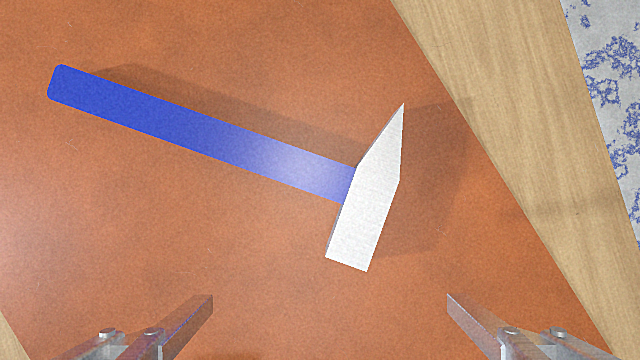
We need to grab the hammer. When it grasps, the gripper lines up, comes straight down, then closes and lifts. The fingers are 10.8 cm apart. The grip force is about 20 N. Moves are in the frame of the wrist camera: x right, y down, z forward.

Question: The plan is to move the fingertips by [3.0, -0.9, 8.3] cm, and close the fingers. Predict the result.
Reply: It swings in the fingers, since they grip too far from its center of mass.

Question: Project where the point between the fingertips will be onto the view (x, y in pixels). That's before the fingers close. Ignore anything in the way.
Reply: [367, 246]
